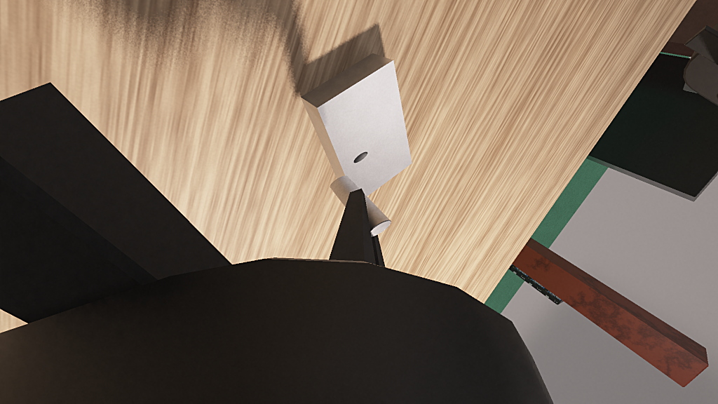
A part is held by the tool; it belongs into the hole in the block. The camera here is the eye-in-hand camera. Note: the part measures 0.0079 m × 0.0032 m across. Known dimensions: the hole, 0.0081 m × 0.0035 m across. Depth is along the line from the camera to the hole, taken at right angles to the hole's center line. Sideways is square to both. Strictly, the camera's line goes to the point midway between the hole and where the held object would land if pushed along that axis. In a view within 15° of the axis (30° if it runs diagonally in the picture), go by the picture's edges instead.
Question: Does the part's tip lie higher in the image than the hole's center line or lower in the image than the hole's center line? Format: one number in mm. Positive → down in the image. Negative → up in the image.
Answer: 13
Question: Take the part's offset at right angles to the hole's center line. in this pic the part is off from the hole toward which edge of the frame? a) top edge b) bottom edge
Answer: b
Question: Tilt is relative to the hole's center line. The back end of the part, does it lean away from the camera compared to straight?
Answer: No
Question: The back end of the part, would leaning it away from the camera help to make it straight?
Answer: Yes
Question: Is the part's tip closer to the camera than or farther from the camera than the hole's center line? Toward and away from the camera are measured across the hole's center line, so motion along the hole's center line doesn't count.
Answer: Closer
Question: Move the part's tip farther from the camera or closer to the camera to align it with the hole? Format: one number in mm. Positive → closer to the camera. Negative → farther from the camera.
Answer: -19
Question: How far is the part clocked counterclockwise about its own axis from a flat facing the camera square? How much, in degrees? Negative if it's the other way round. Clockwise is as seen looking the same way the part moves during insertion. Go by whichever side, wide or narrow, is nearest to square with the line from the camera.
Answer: -10
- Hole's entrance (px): [360, 157]
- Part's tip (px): [338, 181]
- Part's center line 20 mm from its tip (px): [358, 204]
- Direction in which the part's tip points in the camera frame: [-0.38, -0.43, 0.82]
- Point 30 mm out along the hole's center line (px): [404, 189]
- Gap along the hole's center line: 18 mm
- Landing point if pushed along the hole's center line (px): [316, 161]
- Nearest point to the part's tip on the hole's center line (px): [384, 174]
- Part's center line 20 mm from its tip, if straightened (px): [370, 210]
